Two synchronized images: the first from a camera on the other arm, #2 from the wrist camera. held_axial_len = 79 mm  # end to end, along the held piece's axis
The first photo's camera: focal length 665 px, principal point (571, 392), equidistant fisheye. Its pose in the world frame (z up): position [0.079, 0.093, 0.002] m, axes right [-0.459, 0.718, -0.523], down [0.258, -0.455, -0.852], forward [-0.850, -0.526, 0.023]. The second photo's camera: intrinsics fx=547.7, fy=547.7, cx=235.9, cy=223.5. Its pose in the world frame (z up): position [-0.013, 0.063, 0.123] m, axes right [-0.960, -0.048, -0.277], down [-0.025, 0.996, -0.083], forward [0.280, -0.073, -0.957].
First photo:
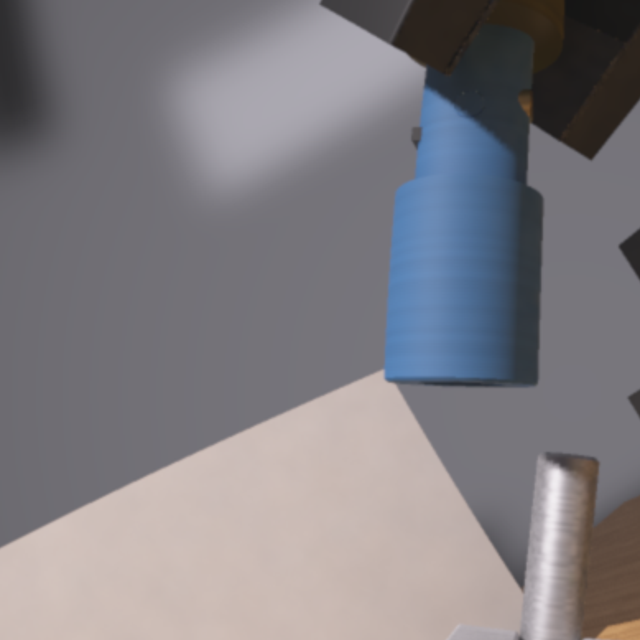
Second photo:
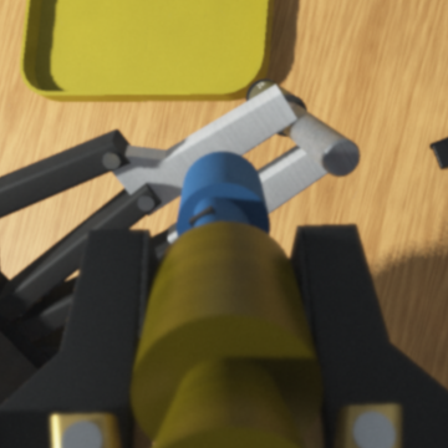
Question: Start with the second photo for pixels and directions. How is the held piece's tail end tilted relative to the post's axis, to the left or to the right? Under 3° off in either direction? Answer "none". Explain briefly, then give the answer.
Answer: Leading end at (222, 189)
50 mm back along its center line: (225, 314)
If it were straight, that would be at (279, 310)
The difference has a component of 53.7 px to the left
At about 7.42 px/mm, that's 53.7 / 7.42 = 7.2 mm
Its tail end leans asin(7.2 / 50) = 8° that way, so its leading end points to the right
Answer: left
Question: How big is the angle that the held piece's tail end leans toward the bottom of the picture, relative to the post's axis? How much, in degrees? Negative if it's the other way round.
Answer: 0
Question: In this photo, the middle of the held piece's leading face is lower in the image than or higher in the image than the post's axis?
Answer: lower
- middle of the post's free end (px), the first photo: (569, 455)
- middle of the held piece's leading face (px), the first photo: (461, 384)
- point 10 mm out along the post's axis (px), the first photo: (576, 388)
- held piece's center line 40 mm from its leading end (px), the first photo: (479, 58)
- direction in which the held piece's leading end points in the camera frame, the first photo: [-0.02, 1.00, -0.03]
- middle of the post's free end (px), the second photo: (342, 158)
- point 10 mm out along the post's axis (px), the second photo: (359, 171)
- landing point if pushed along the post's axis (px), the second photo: (219, 182)
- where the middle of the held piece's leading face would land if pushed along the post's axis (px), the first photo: (455, 428)
